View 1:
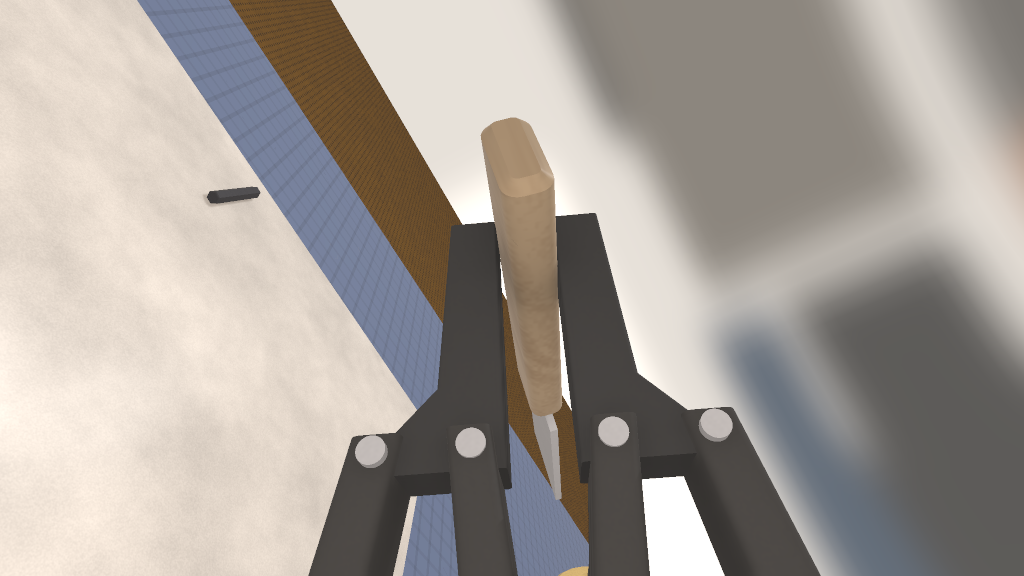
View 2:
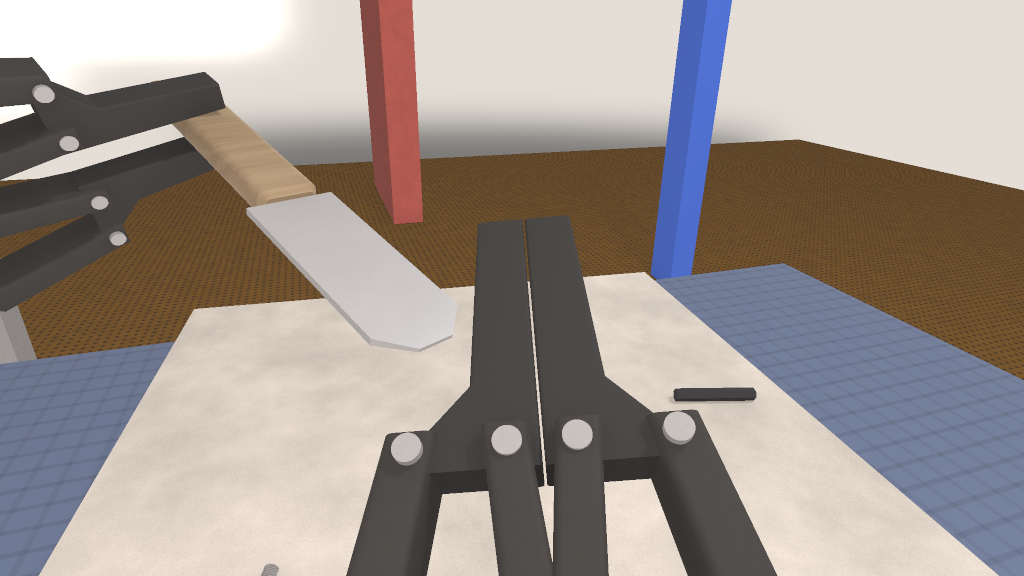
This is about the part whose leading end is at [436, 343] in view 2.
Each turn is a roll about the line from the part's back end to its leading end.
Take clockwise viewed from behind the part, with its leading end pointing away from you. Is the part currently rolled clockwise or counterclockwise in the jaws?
counterclockwise
